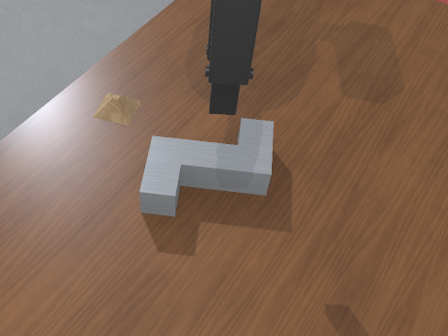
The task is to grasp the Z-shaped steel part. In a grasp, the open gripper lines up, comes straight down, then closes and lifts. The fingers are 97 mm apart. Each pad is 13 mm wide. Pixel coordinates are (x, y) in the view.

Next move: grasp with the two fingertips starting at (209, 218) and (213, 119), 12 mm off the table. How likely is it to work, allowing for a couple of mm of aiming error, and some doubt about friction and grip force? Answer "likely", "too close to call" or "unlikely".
likely
